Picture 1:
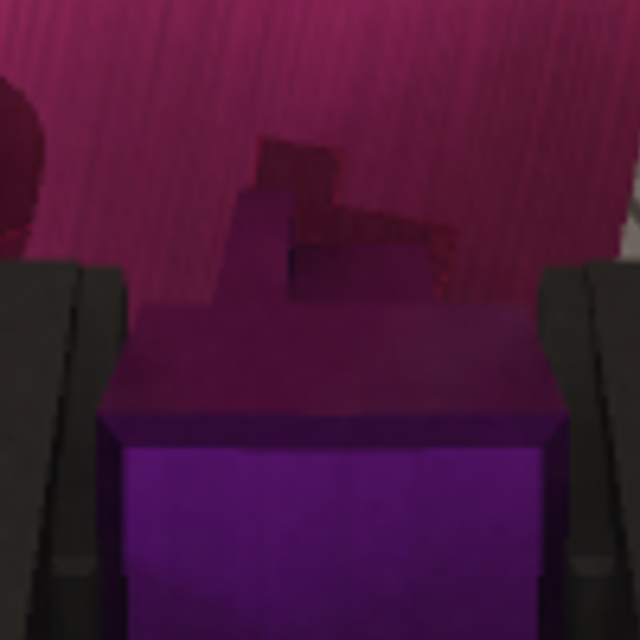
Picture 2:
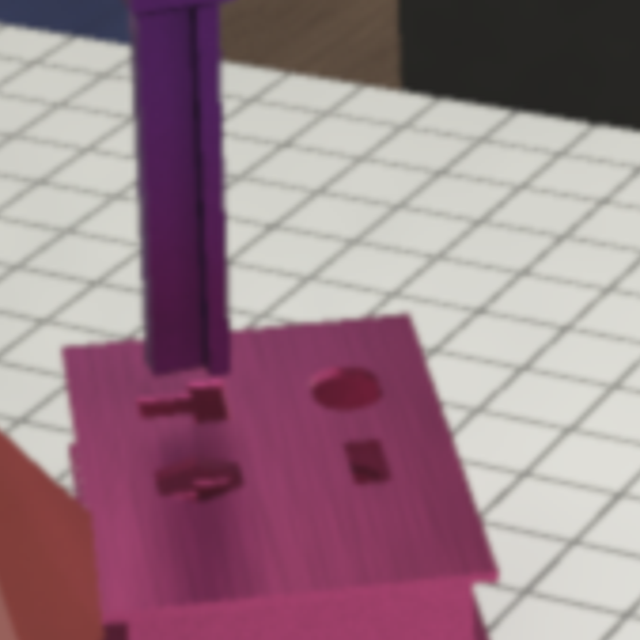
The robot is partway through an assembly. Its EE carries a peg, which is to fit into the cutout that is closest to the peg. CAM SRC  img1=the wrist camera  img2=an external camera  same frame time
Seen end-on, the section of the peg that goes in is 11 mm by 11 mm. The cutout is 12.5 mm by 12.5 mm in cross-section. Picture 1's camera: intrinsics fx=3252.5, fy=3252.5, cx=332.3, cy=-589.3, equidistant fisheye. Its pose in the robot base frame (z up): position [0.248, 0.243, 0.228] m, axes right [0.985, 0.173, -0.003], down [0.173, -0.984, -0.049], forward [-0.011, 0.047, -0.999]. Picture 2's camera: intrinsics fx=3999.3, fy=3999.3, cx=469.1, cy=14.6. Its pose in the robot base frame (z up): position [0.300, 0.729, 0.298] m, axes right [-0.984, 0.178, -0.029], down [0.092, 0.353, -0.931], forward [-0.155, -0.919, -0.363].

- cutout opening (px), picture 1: [343, 259]
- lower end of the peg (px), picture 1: [332, 279]
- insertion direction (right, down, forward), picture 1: [0.00, 0.05, 1.00]
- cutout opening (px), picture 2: [183, 404]
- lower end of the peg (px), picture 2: [185, 365]
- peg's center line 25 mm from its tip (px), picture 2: [179, 215]
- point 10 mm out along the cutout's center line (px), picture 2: [179, 343]
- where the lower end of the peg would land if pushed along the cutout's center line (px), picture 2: [187, 403]
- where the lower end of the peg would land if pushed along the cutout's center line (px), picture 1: [333, 257]

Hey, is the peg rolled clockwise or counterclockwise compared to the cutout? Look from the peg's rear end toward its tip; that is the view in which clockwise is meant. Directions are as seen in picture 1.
counterclockwise

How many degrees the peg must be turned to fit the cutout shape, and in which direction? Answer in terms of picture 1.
11° clockwise

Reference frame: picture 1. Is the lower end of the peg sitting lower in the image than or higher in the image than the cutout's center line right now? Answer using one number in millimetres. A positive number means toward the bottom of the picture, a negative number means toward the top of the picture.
-0.1

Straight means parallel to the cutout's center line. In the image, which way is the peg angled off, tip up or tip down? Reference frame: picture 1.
Tip down

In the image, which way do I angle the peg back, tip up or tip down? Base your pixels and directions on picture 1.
Tip up

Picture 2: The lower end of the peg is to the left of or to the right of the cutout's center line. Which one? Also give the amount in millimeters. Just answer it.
0.7 mm right

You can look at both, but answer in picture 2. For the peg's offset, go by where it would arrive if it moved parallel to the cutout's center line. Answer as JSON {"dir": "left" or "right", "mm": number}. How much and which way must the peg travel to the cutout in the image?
{"dir": "left", "mm": 0.7}
